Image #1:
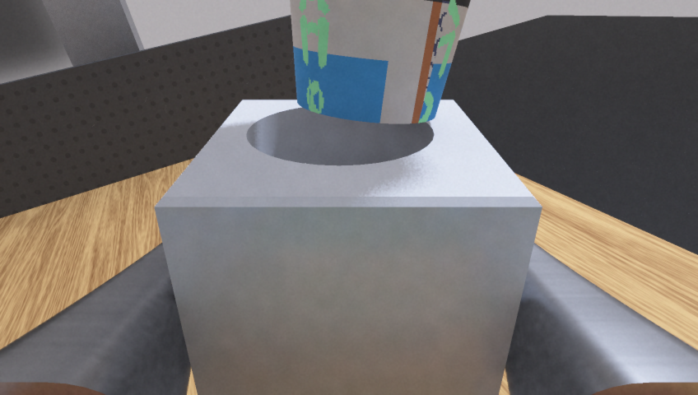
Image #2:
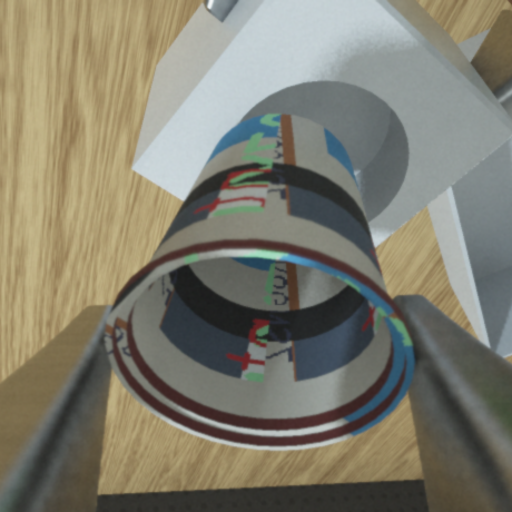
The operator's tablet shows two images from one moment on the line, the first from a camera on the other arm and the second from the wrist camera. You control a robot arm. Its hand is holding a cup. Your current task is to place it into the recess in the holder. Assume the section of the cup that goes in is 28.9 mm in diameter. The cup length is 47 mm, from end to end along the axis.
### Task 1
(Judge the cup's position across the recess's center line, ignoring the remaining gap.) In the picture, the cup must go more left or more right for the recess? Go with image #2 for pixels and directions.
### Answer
More right

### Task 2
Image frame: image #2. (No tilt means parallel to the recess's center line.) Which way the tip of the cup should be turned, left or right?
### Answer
It should be turned to the left.
